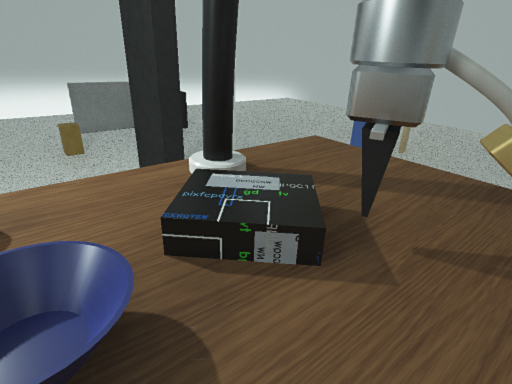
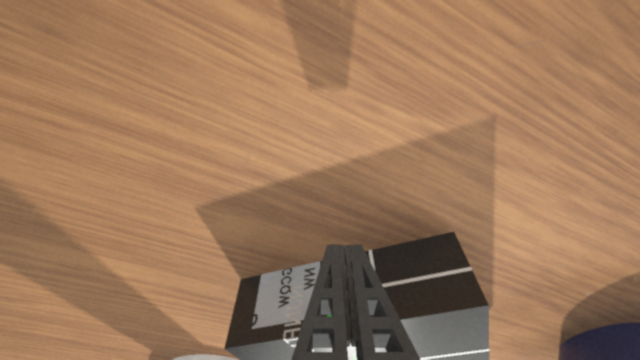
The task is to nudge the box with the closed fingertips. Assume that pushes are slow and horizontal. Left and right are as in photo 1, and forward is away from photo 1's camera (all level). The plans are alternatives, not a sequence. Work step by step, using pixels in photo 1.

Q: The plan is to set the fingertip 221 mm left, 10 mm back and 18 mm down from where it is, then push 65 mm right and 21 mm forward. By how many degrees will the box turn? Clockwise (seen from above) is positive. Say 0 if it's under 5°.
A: Center of mass: (248, 209)
Path: (139, 228) to (209, 219)
The line of the push goes through the center of mass.
That leaves almost no lever to turn it.
Answer: 0

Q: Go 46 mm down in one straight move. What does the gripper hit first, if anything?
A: Path of the gripper's tip: (365, 214) to (357, 253)
Height above the table: 31 mm to -15 mm
After 31 mm, a finger hits the table at (362, 242).
Answer: The table

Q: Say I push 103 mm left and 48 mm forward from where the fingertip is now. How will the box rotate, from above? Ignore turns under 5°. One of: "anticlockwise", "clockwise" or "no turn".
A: Center of mass: (248, 209)
Path: (365, 214) to (260, 190)
Looking along the push, its line passes 28 mm right of the center of mass.
Pushing on the right turns it counterclockwise.
Answer: anticlockwise

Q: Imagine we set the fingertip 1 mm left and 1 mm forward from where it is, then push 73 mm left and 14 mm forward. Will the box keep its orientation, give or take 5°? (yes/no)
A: Center of mass: (248, 209)
Path: (363, 213) to (288, 204)
The line of the push goes through the center of mass.
That leaves almost no lever to turn it.
Answer: yes

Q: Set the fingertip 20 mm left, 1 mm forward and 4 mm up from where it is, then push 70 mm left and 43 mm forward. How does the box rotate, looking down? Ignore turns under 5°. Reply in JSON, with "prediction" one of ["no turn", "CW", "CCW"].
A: Center of mass: (248, 209)
Path: (345, 209) to (272, 189)
Looking along the push, its line passes 32 mm right of the center of mass.
Pushing on the right turns it counterclockwise.
Answer: {"prediction": "CCW"}
